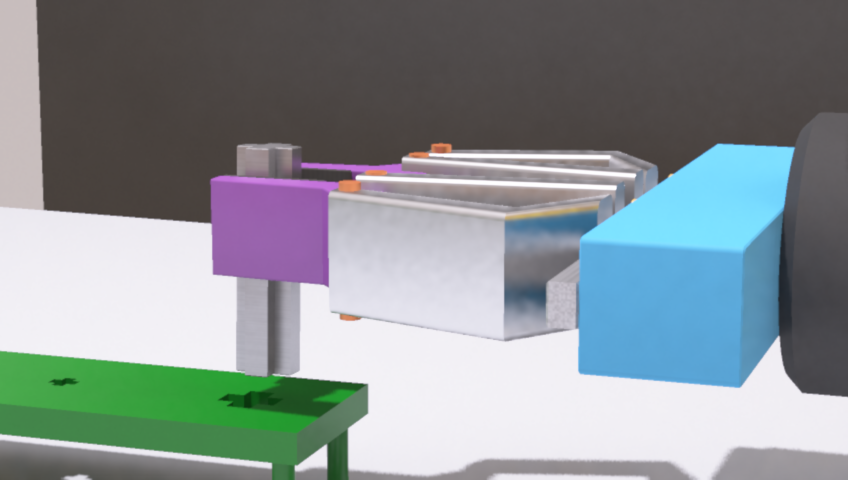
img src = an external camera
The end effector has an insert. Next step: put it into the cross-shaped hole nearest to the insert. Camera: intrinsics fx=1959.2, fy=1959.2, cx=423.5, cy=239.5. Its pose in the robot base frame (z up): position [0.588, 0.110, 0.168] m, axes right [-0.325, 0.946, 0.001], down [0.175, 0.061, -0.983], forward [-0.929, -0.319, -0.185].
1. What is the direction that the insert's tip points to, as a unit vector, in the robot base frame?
[0.05, 0.00, -1.00]
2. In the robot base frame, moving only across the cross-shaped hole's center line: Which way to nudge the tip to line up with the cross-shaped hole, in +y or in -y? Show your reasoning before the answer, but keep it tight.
Move right ≈ -3.9 mm, along [-0.41, 0.91, 0.00]
Move away from the camera ≈ 1.5 mm, along [-0.91, -0.41, 0.00]
y: -3.9 × 0.91 + 1.5 × -0.41 = -4.2 mm
So: -y
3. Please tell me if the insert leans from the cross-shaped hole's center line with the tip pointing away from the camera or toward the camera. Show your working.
Tip at (268, 371)
30 mm back along its center line: (268, 236)
If it were straight, that would be at (266, 237)
The difference has a component of 1.2 px away from the camera
At about 0.84 px/mm, that's 1.2 / 0.84 = 1.4 mm
Its rear end leans asin(1.4 / 30) = 3° that way, so its tip points toward the camera
So: Toward
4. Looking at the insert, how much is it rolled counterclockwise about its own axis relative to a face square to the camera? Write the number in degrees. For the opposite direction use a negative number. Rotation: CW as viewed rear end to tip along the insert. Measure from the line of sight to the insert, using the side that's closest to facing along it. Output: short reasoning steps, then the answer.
Across its tip, its midline runs from (241, 368) to (295, 373)
Square to the camera, that would run from (238, 371) to (297, 371)
So it's rolled about 24° clockwise
So: -24
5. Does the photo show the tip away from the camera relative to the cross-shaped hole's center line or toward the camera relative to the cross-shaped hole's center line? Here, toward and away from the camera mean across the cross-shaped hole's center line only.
Toward
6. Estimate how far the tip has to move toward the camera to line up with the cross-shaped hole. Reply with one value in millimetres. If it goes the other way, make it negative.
-1.5
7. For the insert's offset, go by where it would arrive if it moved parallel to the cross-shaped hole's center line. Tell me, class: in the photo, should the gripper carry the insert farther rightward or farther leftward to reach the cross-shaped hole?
It should carry it farther leftward.
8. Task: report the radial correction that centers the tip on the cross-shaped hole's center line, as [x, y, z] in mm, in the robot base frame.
[0.3, -4.2, 0.0]
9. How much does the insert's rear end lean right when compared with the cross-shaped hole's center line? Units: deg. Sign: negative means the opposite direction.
1
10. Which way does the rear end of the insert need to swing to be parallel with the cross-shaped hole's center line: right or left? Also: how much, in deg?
1 degree left
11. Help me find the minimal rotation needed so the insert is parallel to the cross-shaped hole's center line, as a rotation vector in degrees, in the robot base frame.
[0, 3, 0]
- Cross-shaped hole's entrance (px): (250, 399)
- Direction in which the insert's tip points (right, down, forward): [-0.02, 0.99, 0.14]
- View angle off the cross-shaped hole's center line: 75 degrees
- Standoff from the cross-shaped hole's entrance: 6.8 mm
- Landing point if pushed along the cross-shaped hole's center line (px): (268, 400)
